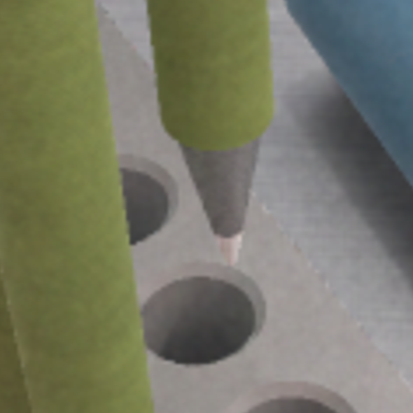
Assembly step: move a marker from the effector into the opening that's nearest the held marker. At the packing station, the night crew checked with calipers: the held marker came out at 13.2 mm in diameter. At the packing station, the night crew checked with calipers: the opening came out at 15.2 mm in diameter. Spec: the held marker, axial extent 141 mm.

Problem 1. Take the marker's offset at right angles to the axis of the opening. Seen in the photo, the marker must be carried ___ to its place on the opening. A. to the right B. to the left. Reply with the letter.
B
